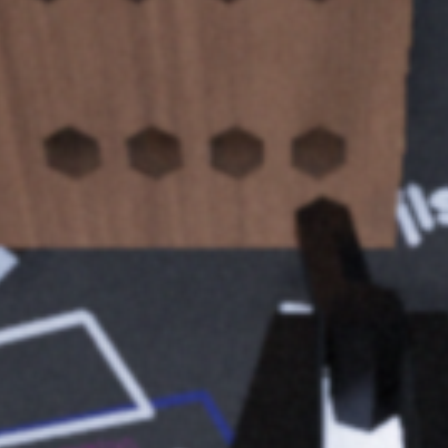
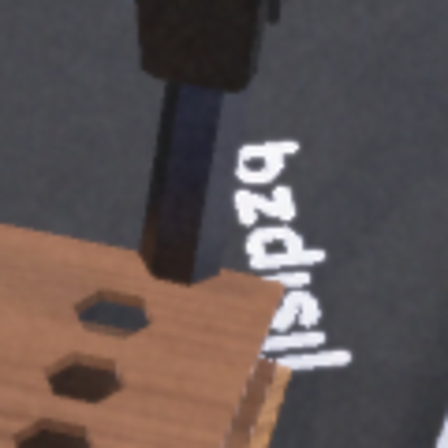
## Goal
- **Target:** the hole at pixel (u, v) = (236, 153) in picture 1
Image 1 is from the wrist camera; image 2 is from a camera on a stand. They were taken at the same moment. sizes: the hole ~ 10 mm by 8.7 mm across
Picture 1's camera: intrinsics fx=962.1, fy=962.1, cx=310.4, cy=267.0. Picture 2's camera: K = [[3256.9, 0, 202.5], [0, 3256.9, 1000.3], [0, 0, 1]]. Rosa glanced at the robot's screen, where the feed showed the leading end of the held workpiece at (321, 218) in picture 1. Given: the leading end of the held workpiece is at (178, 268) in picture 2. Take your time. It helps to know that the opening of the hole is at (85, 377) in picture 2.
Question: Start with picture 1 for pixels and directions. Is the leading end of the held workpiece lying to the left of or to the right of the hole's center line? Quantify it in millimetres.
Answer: 13.7 mm right
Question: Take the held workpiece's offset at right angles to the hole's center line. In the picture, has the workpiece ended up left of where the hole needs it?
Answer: No
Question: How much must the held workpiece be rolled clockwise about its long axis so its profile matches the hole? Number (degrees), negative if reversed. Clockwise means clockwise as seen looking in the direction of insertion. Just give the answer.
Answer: 0
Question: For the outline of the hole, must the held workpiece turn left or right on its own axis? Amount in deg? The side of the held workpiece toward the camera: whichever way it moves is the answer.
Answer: 0°
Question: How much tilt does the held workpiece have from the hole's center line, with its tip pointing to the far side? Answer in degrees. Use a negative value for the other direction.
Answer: -3
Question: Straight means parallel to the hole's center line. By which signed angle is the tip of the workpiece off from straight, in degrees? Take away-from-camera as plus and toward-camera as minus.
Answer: -3°
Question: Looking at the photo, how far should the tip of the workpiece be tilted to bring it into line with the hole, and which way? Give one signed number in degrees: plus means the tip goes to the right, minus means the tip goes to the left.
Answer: 9°
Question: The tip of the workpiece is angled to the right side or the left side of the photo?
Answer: It is angled to the left side.
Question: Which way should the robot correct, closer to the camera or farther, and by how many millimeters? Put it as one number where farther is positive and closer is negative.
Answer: -6.3 mm
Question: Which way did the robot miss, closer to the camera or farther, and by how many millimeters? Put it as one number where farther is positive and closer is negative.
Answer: +6.3 mm
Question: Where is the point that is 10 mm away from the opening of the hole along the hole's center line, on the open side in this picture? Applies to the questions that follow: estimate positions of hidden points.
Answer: (232, 185)
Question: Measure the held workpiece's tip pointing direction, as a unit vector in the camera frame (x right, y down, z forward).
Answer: [-0.15, -0.62, 0.77]
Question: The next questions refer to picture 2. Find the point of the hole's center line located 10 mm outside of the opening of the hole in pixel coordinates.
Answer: (88, 305)
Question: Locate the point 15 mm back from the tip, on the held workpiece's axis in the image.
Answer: (198, 149)
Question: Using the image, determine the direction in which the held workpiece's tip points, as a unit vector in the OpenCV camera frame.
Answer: [-0.16, 0.75, 0.64]
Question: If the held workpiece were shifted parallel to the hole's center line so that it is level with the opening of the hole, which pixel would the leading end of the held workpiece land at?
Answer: (174, 324)
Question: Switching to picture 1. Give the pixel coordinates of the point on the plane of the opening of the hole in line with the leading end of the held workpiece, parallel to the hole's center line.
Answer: (320, 192)
